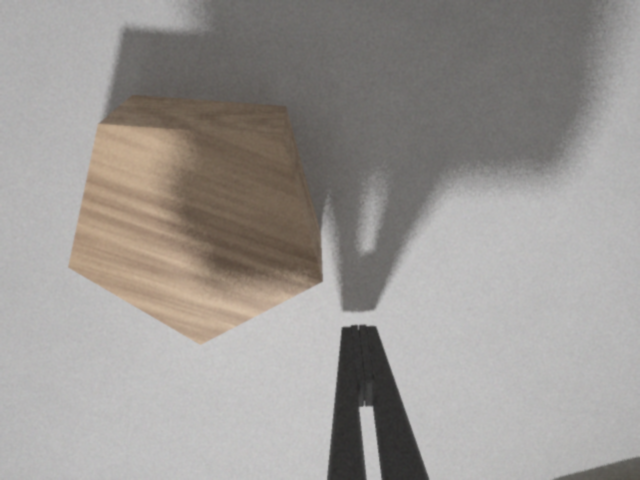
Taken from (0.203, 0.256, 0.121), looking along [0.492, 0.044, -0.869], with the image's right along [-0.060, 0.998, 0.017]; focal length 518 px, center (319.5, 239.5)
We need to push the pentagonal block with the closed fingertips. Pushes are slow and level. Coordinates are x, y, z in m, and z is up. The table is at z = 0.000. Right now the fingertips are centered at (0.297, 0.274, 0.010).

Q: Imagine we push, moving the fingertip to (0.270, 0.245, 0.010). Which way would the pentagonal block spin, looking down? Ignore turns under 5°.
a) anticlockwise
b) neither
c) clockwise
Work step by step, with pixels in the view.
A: The push goes from (358, 336) to (252, 250).
In the view, it goes mostly left.
The center of mass is at (204, 215).
The push's line passes through the center of mass.
Pushing left, through the center of mass, slides it with almost no turn.
Answer: b

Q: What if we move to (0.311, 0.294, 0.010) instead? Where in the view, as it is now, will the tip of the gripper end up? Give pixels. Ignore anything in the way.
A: (422, 375)
